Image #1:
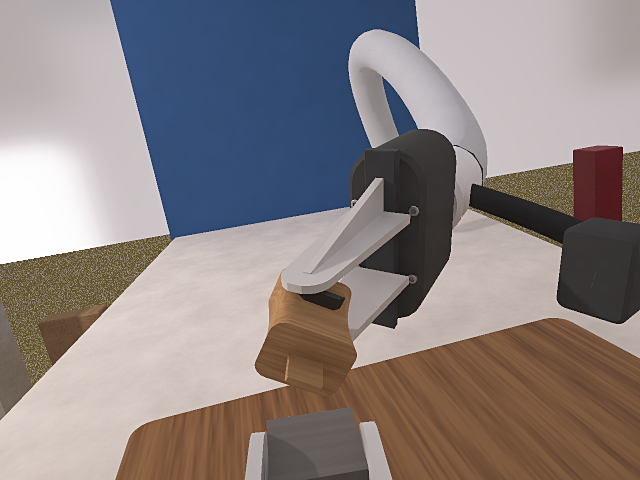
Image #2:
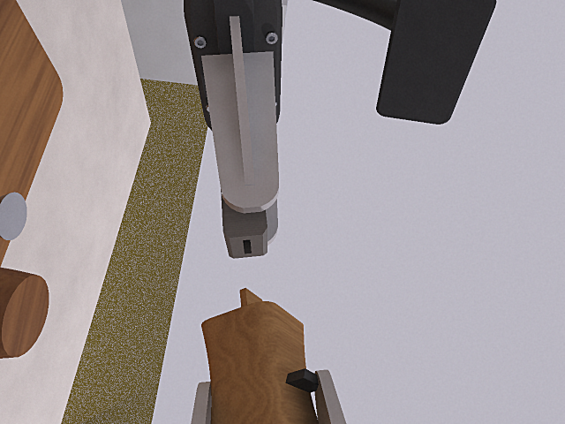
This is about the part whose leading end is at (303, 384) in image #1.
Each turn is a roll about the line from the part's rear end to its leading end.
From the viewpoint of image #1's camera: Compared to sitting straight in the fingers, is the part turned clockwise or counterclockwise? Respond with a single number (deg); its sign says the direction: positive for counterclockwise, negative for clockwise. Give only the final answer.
-26

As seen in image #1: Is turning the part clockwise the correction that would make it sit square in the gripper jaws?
no

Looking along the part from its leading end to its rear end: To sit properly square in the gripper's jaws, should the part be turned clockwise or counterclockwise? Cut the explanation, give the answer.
counterclockwise

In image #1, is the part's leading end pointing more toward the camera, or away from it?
toward
